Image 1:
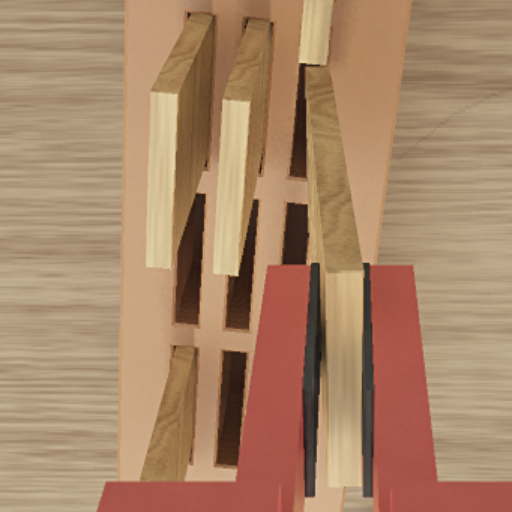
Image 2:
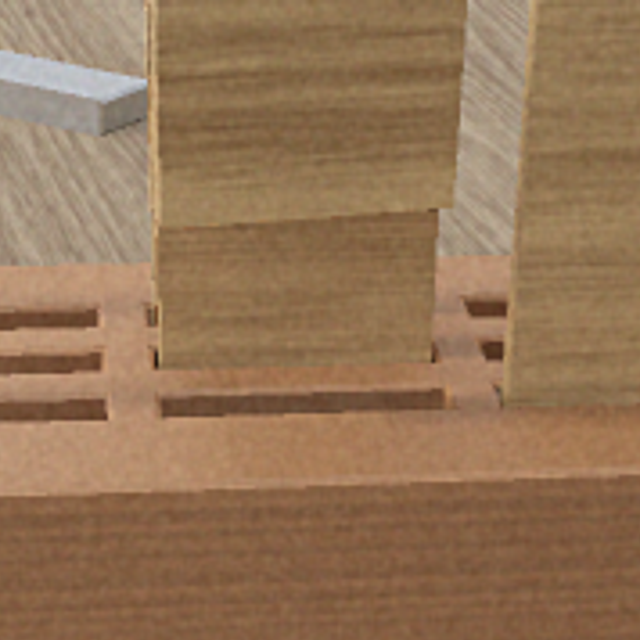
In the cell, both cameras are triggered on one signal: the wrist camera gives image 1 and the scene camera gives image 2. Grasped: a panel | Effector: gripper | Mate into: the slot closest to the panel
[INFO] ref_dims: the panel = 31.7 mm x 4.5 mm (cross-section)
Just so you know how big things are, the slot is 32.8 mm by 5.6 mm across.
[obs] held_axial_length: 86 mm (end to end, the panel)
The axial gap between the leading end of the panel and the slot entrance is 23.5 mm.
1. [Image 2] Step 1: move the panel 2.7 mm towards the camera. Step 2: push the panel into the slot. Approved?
No. That move goes the wrong way. Swing the panel's back end 4° away from the camera, pivoting on its tip. Twist it 6° clockwise, as seen from its back end. Shift the panel 2.7 mm away from the camera. Then guide it straight in.
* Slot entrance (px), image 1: (309, 105)
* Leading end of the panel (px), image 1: (318, 148)
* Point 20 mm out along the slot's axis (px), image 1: (305, 136)
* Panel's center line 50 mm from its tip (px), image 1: (331, 260)
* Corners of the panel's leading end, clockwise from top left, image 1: (305, 66), (329, 66), (331, 223), (308, 224)
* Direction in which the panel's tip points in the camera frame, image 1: [-0.06, -0.48, 0.87]
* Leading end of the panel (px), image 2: (304, 210)
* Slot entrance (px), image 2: (305, 399)
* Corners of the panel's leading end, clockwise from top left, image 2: (153, 211), (442, 190), (453, 209), (160, 230)
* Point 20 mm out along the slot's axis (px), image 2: (308, 231)
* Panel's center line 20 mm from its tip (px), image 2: (308, 24)
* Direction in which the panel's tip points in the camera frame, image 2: [-0.04, 0.75, 0.66]
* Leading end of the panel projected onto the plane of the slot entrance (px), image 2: (301, 410)
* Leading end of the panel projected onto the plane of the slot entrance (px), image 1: (321, 110)
